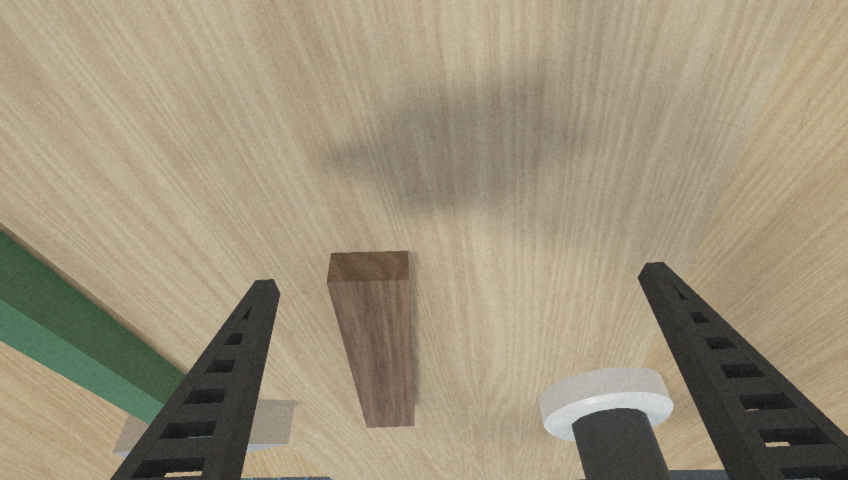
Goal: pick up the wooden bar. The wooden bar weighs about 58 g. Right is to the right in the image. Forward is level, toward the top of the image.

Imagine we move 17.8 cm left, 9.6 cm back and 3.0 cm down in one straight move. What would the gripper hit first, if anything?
Nothing

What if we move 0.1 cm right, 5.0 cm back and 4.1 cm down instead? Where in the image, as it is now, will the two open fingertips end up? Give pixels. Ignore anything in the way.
(332, 279) and (557, 269)

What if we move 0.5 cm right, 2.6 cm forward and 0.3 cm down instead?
(273, 200) and (707, 182)
